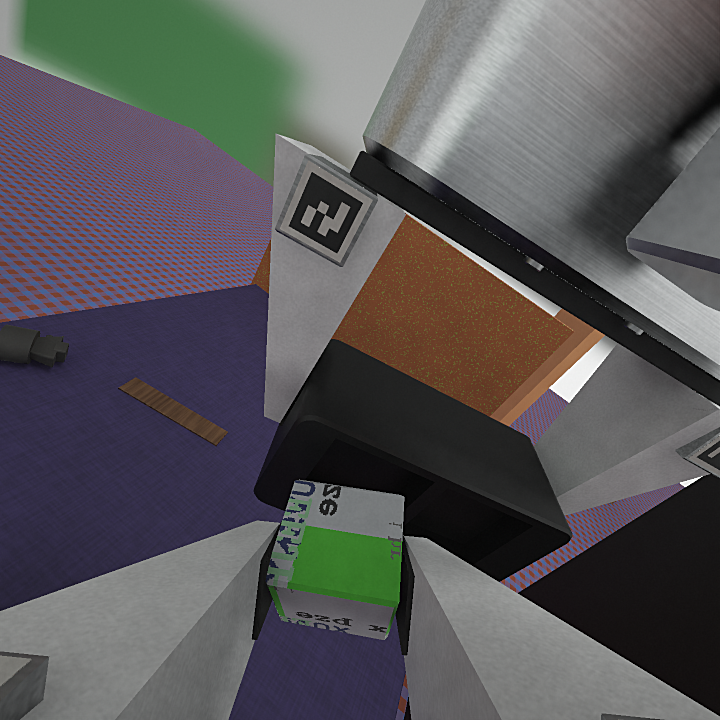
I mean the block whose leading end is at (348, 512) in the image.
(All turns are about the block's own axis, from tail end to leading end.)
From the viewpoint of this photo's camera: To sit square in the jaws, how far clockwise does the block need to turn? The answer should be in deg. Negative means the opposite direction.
3
